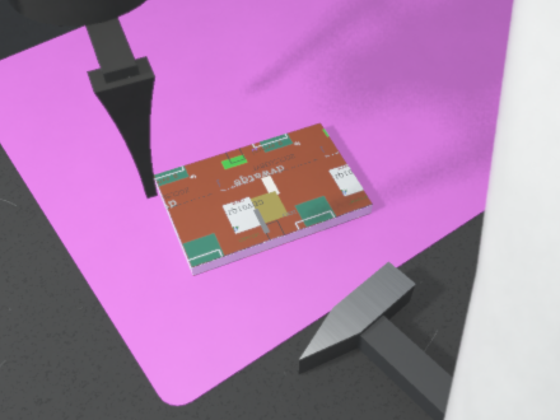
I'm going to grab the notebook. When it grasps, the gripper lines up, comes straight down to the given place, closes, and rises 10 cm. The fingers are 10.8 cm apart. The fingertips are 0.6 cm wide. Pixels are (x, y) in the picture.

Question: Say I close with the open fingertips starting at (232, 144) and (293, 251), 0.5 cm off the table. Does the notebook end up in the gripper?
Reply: Yes
